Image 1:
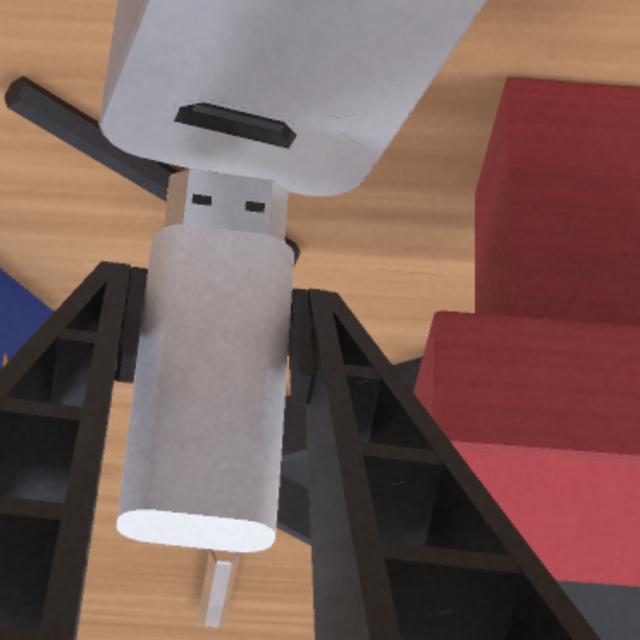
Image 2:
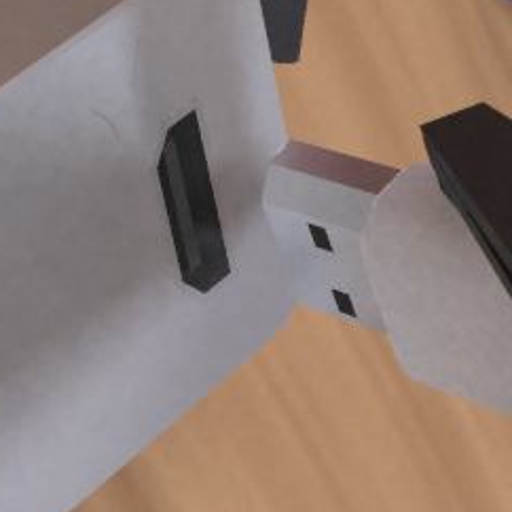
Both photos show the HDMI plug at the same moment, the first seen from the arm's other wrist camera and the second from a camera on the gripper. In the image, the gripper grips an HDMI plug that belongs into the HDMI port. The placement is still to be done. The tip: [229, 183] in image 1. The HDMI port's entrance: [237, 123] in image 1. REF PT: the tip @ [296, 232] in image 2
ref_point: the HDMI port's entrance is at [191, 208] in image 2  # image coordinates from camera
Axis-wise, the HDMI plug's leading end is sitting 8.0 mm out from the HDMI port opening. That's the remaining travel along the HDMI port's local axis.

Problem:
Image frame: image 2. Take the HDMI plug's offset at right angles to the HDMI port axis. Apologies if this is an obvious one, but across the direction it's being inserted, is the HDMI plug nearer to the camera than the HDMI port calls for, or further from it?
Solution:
further
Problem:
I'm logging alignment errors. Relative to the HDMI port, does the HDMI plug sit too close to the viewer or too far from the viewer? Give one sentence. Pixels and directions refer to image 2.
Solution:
It sits too far from the viewer.
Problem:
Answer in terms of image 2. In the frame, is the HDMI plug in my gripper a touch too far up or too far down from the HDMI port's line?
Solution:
up
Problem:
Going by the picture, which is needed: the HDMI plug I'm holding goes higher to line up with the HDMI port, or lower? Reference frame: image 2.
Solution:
lower
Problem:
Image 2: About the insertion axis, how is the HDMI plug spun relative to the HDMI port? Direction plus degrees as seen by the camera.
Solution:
CCW 10°
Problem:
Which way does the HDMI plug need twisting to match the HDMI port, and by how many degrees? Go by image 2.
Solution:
Clockwise, 10°
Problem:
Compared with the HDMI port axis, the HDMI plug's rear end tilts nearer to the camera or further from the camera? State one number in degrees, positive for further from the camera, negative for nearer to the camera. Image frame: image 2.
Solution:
0
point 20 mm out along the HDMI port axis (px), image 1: [223, 266]
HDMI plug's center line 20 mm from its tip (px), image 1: [214, 332]
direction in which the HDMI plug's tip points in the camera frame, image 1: [0.05, -0.84, 0.54]
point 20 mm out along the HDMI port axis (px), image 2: [448, 291]
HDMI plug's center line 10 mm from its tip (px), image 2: [428, 275]
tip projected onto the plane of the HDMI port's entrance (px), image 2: [201, 201]
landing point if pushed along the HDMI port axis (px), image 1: [234, 128]
